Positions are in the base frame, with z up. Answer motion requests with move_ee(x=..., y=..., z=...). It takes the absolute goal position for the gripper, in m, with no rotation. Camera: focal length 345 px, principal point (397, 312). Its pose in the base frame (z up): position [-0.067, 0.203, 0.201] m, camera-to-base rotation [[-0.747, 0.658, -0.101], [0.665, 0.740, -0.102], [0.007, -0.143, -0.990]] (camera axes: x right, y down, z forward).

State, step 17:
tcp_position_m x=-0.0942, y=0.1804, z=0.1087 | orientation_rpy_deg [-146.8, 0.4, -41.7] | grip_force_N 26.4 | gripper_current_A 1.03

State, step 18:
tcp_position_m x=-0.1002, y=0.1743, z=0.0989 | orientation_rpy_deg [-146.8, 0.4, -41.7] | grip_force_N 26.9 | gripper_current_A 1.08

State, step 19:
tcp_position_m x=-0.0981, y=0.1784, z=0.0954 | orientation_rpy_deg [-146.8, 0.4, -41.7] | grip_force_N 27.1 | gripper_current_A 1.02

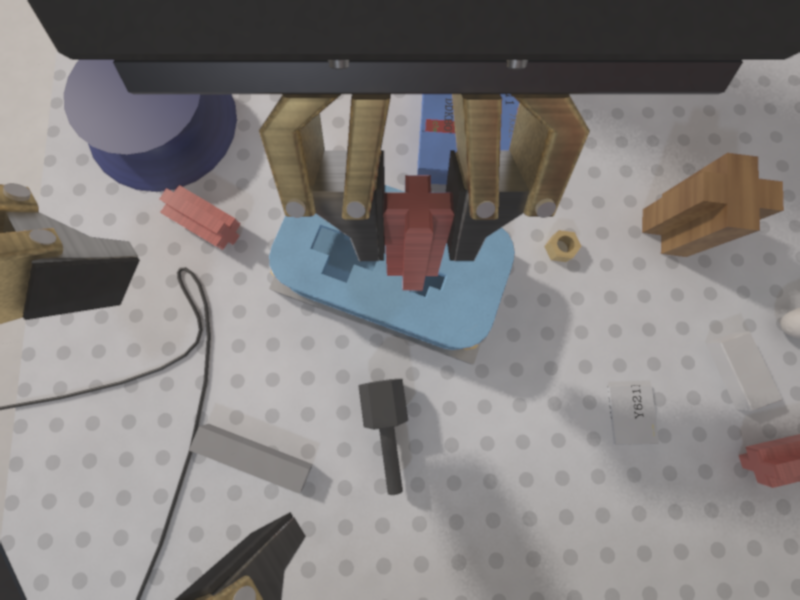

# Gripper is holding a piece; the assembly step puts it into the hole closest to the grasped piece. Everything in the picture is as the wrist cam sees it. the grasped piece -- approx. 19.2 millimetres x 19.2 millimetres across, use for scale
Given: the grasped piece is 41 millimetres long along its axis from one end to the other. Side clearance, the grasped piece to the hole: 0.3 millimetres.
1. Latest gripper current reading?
1.02 A
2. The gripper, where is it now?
x=-0.0981, y=0.1784, z=0.0954
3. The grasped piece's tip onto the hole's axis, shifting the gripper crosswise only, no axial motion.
move_ee(x=-0.1089, y=0.1788, z=0.0954)
